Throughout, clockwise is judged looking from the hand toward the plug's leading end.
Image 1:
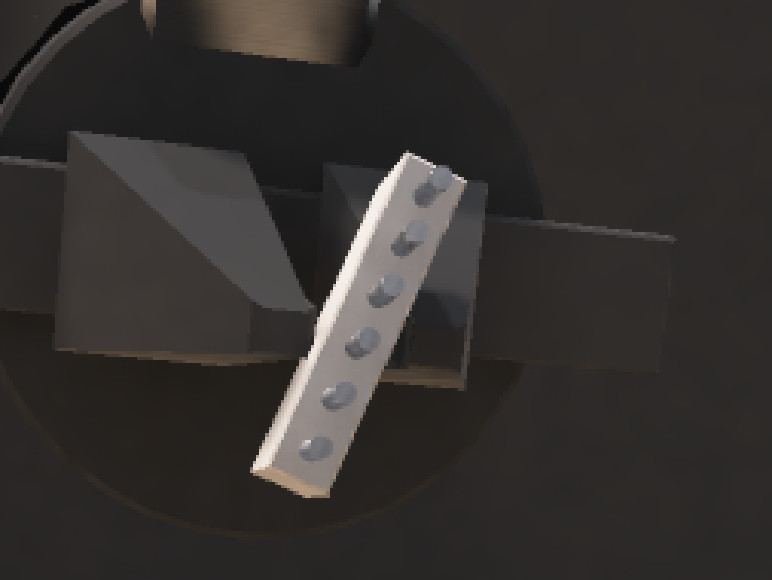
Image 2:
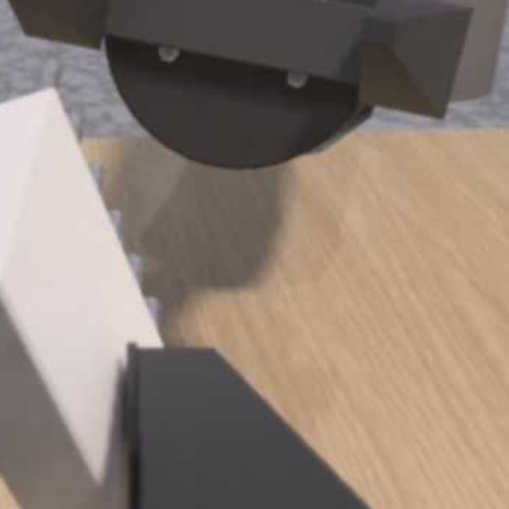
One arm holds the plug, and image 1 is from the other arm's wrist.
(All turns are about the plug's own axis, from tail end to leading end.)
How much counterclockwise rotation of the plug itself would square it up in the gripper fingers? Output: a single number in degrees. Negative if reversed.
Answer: -20
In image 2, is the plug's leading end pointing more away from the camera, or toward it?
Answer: Away
